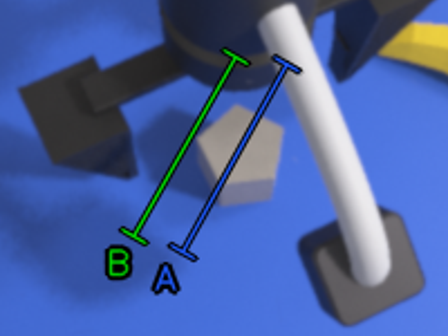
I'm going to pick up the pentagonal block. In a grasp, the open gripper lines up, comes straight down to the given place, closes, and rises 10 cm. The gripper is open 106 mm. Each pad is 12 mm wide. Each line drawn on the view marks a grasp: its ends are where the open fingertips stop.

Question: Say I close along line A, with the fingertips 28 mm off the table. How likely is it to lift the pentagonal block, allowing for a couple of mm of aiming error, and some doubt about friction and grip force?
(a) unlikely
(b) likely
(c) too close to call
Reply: b
